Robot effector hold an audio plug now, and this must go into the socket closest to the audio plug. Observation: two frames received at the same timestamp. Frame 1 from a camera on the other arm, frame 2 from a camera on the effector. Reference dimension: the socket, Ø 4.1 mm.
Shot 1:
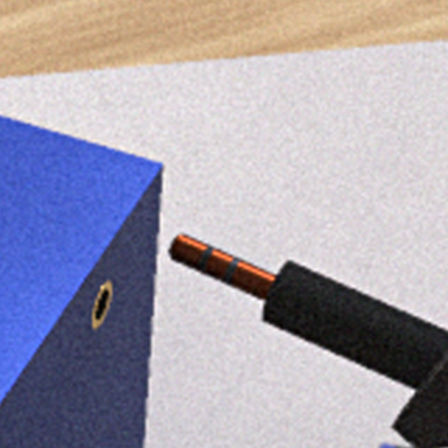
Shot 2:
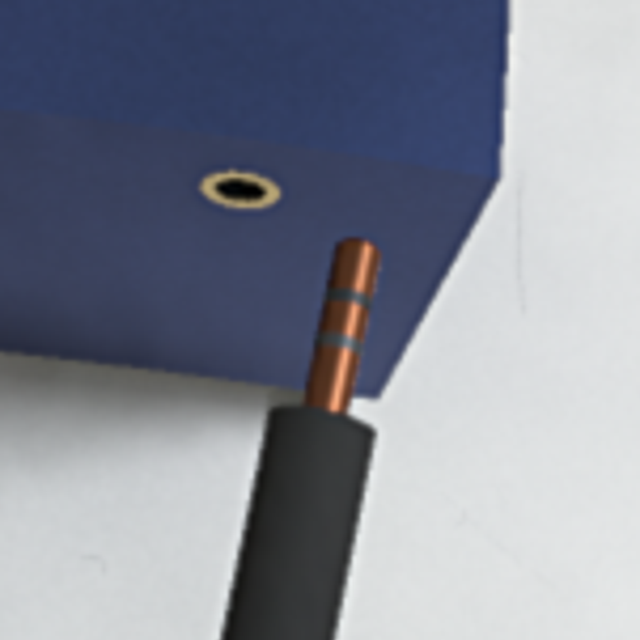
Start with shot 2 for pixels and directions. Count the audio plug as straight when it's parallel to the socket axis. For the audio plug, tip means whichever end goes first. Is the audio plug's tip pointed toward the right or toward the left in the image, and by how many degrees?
Toward the right, 6°
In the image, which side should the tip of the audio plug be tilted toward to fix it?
Left
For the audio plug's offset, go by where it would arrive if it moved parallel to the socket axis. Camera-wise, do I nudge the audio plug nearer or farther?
farther
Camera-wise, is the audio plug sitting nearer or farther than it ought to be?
nearer
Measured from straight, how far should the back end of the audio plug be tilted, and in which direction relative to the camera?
4°, toward the camera
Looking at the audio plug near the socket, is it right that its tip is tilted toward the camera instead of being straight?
Yes
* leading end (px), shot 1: (173, 244)
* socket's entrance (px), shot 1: (101, 304)
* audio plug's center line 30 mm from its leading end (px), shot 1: (397, 345)
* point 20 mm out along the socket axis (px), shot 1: (257, 353)
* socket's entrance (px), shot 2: (240, 190)
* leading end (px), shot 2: (359, 244)
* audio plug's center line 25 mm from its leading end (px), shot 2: (291, 571)
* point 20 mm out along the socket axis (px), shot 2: (211, 433)
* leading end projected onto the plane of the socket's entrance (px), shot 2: (365, 180)
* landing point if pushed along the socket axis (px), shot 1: (132, 232)
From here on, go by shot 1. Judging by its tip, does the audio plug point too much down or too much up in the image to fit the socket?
up
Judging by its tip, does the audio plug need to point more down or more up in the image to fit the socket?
down
